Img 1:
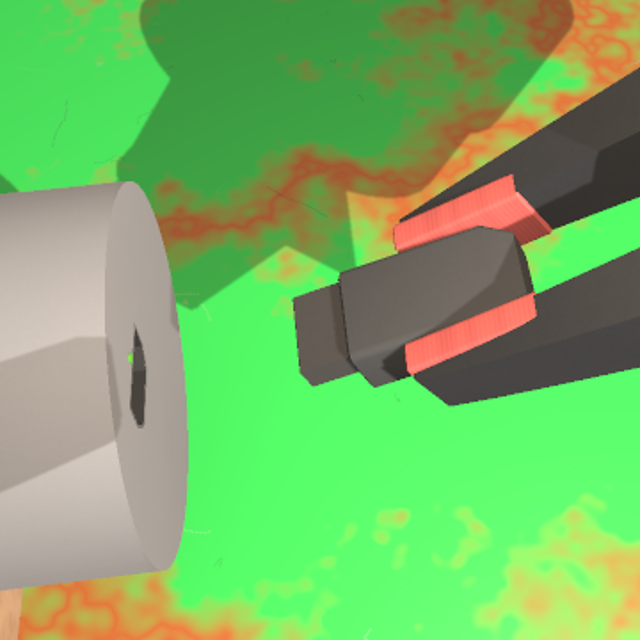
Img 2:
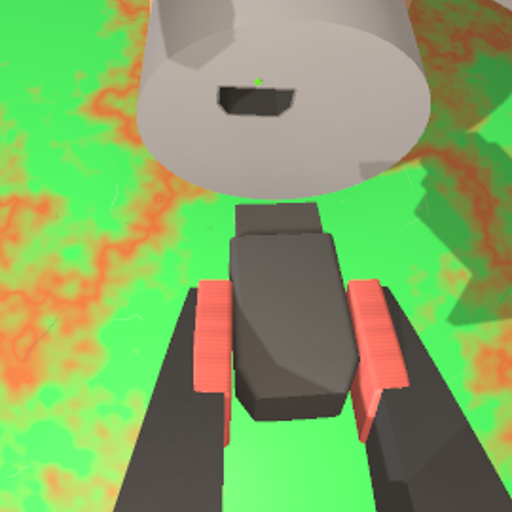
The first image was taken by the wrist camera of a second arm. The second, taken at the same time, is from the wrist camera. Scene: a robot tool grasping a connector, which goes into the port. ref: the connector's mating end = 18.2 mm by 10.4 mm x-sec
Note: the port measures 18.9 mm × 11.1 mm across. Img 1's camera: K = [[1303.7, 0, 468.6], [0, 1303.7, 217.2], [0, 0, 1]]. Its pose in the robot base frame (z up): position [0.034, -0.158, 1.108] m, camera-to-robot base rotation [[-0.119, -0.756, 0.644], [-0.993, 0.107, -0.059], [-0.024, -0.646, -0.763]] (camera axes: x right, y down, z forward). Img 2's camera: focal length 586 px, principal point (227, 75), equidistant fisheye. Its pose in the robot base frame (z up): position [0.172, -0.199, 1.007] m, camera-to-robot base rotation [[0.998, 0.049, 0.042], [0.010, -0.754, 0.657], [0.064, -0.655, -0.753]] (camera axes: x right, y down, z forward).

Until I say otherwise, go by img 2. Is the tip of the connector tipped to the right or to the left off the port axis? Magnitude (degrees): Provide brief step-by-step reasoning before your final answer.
Tip at (274, 218)
30 mm back along its center line: (289, 327)
If it were straight, that would be at (278, 346)
The difference has a component of 10.0 px to the right
At about 5.05 px/mm, that's 10.0 / 5.05 = 2.0 mm
Its rear end leans asin(2.0 / 30) = 4° that way, so its tip points to the left
Final answer: 4° left

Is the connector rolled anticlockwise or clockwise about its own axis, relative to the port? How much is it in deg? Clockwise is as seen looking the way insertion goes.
3° anticlockwise

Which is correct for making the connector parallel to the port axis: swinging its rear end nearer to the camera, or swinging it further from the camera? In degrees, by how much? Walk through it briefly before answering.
If it were straight, the connector would be seen about 63° from end-on
It's seen about 46° from end-on
Its rear end leans 63 - 46 = 17° nearer to the camera, so its tip points further from the camera
Final answer: 17° further
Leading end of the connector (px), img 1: (306, 346)
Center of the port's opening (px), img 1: (138, 381)
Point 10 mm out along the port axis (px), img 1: (188, 376)
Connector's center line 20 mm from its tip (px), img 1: (396, 317)
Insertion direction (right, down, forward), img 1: [-0.99, 0.11, -0.06]
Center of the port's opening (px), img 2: (254, 102)
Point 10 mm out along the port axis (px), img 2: (255, 133)
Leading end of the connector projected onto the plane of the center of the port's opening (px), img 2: (270, 102)
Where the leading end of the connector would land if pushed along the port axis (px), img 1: (139, 365)
